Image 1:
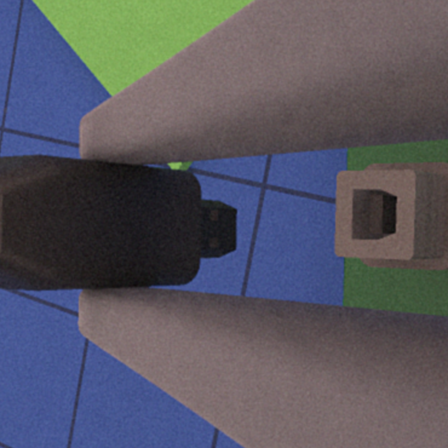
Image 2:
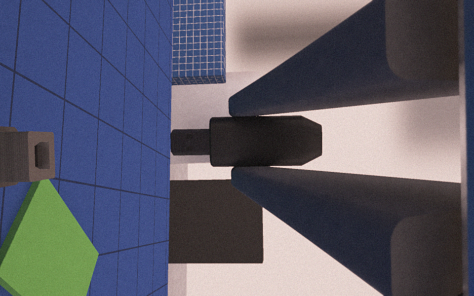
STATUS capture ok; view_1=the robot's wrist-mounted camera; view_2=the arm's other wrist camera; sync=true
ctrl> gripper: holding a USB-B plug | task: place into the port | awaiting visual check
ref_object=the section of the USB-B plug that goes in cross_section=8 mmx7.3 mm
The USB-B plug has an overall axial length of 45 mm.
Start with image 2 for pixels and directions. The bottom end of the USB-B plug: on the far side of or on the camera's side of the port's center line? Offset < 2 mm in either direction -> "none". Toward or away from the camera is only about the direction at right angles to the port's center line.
far side
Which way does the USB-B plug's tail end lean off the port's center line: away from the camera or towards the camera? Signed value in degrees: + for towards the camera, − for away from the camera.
-1
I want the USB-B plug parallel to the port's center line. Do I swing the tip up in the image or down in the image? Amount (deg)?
1 degree down
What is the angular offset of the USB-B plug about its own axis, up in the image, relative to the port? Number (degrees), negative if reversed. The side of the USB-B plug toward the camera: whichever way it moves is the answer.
-1
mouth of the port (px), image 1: (374, 214)
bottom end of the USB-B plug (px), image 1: (215, 229)
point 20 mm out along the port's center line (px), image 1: (316, 211)
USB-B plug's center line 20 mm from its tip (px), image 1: (124, 226)
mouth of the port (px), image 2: (42, 155)
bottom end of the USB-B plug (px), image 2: (173, 142)
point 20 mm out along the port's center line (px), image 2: (106, 154)
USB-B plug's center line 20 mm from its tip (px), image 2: (238, 141)
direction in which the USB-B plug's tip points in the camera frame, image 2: [-1.00, 0.02, 0.07]
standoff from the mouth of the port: 38.9 mm
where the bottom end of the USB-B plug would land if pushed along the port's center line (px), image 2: (51, 145)
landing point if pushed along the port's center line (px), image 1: (343, 231)
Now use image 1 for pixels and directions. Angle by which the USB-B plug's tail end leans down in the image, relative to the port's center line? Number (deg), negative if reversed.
-1
